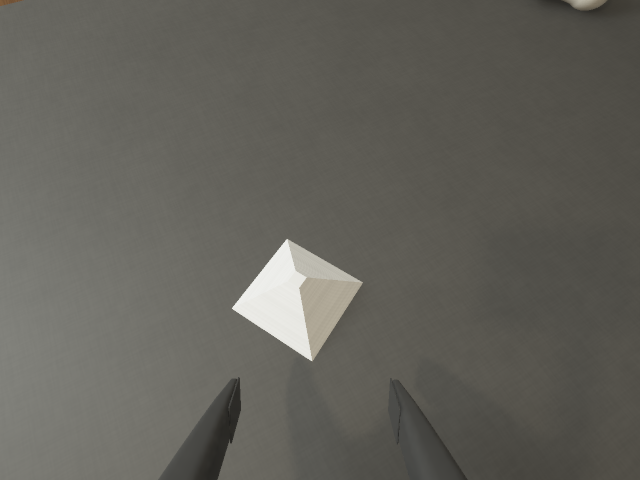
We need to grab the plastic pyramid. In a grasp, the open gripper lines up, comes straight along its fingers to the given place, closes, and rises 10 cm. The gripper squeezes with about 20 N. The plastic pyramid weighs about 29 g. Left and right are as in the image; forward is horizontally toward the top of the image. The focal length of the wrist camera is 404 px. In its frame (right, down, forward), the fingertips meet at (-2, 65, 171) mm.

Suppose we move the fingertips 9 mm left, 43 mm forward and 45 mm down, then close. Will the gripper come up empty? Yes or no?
Yes

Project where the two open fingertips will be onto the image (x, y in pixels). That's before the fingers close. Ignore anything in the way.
(244, 326) and (354, 327)

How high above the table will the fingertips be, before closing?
10 mm

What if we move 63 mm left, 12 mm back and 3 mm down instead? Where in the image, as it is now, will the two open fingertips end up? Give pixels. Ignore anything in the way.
(86, 423) and (239, 424)

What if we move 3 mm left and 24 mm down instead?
(241, 401) and (374, 402)
